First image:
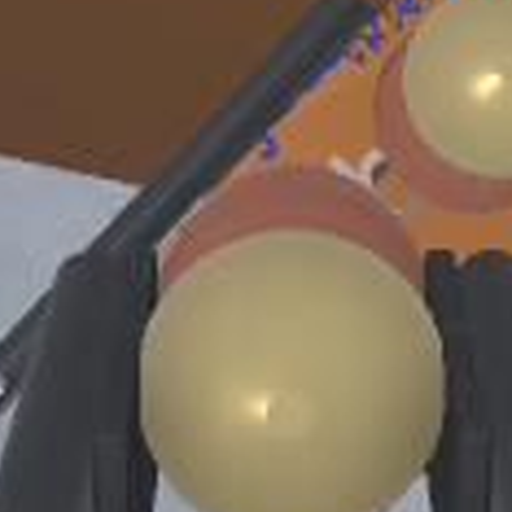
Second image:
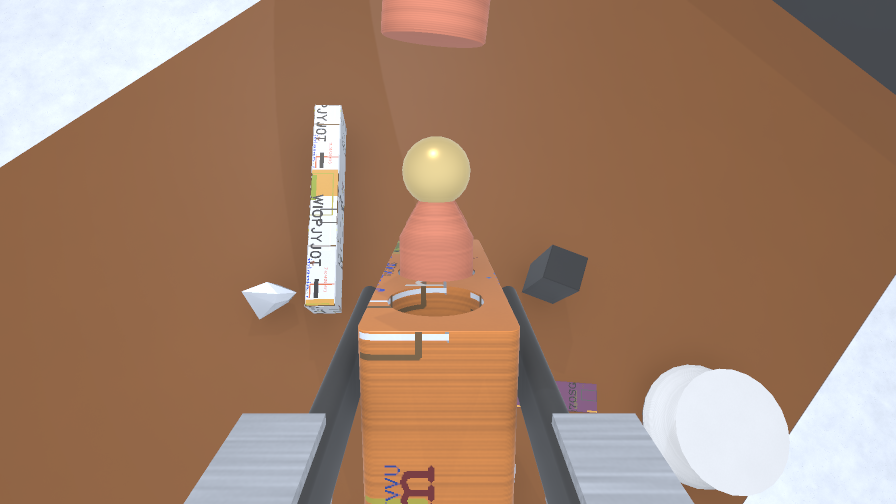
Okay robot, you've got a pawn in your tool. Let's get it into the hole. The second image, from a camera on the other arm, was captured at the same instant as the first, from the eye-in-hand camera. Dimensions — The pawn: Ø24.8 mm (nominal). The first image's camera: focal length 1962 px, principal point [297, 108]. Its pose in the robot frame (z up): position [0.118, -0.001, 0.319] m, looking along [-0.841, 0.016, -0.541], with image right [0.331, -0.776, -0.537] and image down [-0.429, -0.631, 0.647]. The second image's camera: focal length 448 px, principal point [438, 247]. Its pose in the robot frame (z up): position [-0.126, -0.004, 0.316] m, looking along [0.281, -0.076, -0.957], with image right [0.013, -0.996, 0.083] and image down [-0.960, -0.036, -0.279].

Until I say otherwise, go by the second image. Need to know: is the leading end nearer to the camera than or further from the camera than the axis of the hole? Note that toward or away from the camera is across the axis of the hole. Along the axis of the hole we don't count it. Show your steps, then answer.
Leading end at [433, 40], hole at [435, 299]
Gap along the axis ≈ 65.5 mm
Pushed straight in, it lands at [433, 303]
Its miss has a component of 3.8 px nearer to the camera
Scale that way ≈ 1.18 px/mm
Offset = 3.8 / 1.18 = 3.2 mm
So: Nearer
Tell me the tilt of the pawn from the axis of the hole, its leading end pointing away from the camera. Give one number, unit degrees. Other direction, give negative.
7
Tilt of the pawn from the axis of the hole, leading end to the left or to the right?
Left
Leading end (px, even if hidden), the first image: [295, 291]
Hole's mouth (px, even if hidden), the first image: [313, 284]
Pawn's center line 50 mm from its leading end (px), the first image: [291, 385]
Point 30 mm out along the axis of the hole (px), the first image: [316, 279]
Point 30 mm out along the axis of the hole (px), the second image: [435, 189]
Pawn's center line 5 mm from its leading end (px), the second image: [435, 17]
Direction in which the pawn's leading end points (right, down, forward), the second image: [-0.10, 0.95, 0.31]
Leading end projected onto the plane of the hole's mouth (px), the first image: [293, 300]
